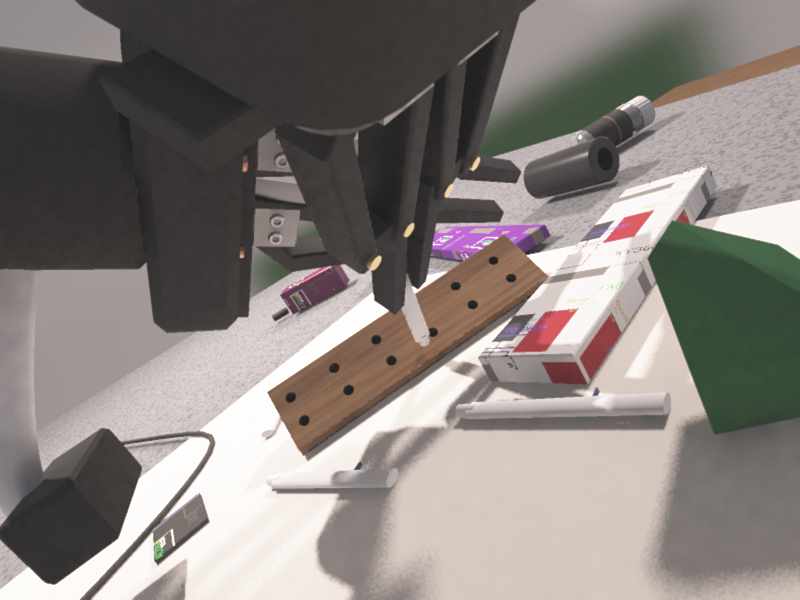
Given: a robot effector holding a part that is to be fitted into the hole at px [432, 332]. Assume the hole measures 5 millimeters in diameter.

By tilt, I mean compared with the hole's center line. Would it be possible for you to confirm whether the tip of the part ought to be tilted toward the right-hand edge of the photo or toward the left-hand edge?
It ought to be tilted toward the left-hand edge.
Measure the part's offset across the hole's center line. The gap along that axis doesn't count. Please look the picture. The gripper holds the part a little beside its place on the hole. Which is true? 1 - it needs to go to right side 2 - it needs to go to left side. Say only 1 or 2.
1
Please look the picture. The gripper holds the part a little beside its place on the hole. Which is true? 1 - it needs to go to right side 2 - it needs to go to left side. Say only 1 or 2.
1
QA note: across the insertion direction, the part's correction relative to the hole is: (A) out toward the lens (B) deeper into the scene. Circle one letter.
B
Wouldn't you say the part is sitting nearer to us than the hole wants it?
Yes
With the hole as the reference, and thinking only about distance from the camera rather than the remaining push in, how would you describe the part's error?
Closer to the camera than the target
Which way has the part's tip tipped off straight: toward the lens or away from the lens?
Toward the lens, by 6°.
